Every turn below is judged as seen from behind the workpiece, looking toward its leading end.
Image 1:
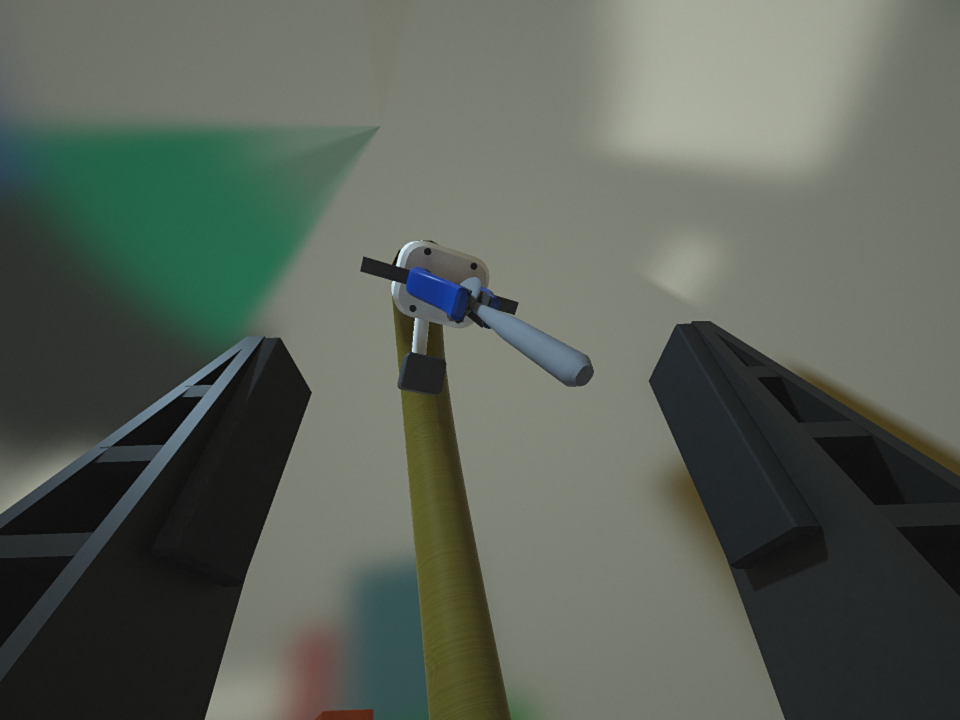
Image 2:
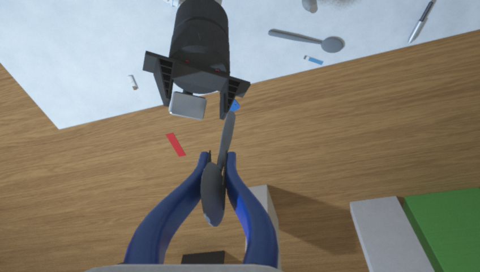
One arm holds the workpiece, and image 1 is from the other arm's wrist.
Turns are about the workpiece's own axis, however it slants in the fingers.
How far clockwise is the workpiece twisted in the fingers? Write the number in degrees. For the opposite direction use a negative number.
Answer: -18
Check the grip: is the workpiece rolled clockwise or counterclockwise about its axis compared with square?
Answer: Counterclockwise
